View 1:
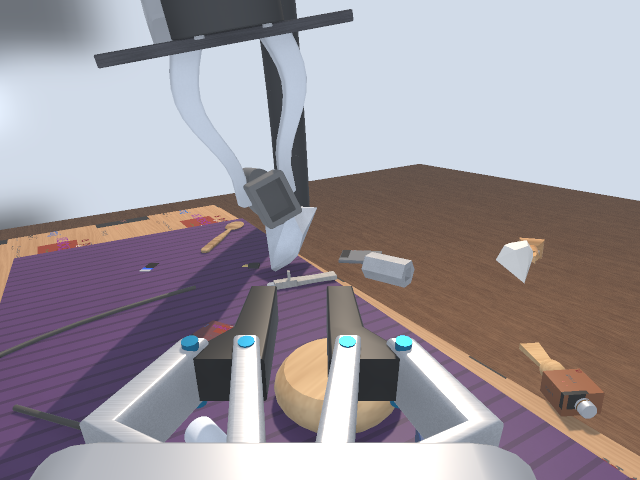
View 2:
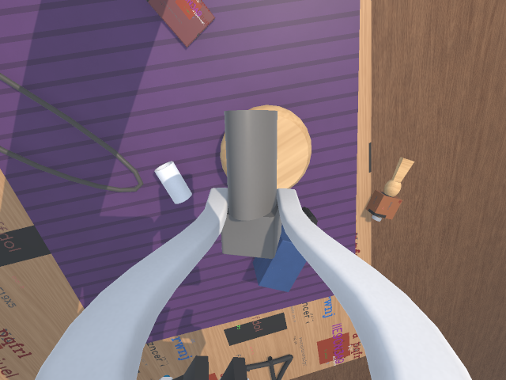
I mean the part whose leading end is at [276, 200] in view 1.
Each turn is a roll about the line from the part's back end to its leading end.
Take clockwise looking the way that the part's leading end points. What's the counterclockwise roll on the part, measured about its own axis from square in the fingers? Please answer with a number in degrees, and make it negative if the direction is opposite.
-13
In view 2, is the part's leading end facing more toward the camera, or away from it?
away
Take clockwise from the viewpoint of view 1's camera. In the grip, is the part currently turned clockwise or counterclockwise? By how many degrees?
counterclockwise, 13°
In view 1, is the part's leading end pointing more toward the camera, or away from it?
toward
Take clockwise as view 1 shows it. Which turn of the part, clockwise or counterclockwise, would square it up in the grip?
clockwise
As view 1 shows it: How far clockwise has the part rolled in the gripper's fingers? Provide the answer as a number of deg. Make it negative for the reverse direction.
-13
